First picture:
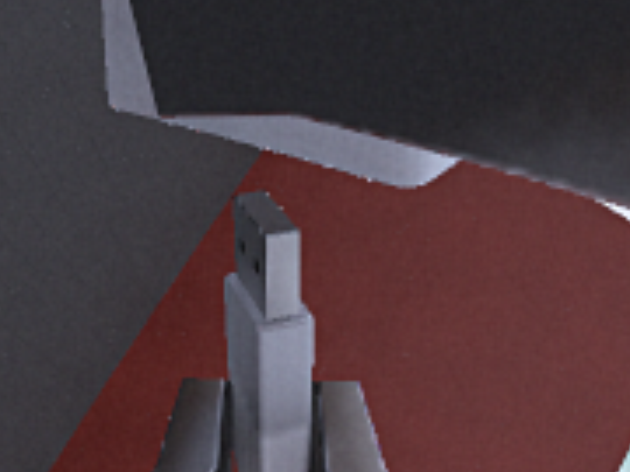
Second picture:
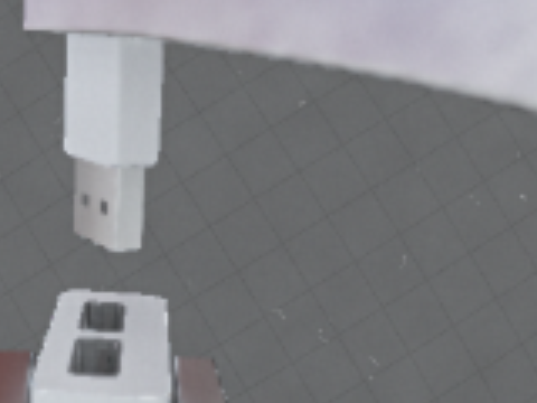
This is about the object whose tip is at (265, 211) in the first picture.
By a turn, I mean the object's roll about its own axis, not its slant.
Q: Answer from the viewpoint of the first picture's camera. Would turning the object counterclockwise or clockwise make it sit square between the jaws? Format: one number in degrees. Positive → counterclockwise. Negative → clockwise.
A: -21
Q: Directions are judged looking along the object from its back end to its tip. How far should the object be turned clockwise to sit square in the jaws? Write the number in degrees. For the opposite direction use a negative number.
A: -21
